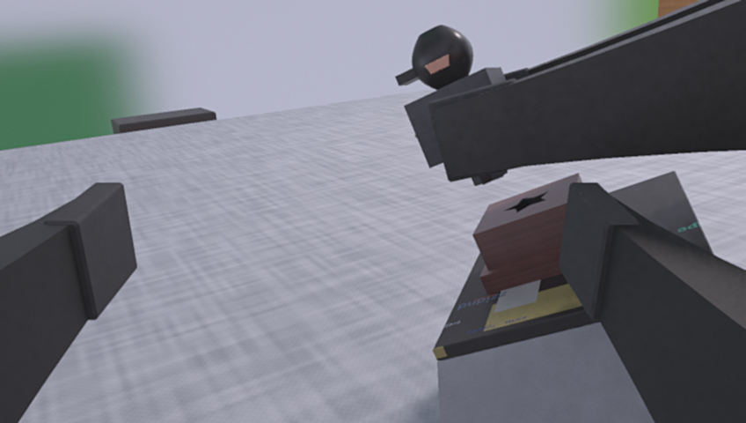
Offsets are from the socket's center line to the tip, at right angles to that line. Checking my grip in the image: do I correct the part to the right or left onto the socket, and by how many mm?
Right, 5.8 mm

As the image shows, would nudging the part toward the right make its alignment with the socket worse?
No

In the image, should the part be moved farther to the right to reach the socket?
Yes

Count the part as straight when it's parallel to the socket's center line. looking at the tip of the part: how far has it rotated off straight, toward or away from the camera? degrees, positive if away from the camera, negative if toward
-5°
